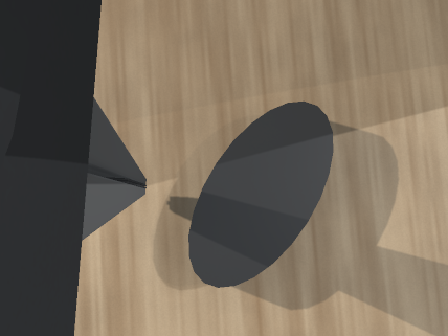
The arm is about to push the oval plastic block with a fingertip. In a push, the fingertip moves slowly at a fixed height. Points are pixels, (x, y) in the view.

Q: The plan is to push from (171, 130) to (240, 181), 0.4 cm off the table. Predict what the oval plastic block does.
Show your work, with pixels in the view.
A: In the view, it goes mostly right.
The center of mass is at (259, 193).
The push's line passes through the center of mass.
Pushing right, through the center of mass, slides it with almost no turn.
Answer: It slides along with almost no turn.
